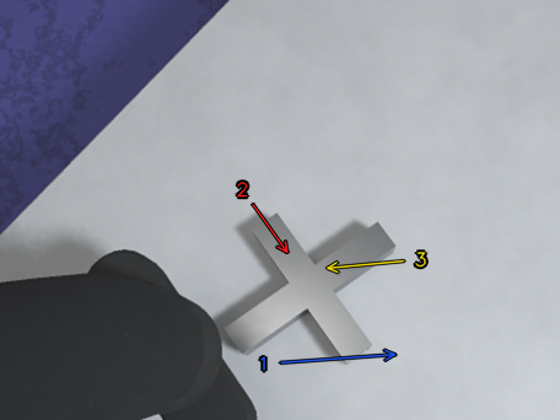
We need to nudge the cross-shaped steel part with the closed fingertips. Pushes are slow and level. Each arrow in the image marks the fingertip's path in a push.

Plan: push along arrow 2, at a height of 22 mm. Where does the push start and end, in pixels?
From [252, 204] to [287, 252]

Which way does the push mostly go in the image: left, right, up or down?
down

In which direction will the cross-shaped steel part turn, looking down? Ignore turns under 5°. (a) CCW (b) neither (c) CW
b
